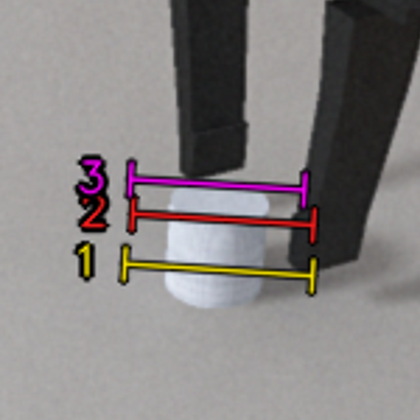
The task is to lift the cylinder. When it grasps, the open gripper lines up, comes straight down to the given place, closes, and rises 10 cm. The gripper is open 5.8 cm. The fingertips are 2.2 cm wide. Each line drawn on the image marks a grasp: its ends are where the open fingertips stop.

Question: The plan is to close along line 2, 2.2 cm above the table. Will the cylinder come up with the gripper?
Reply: Yes
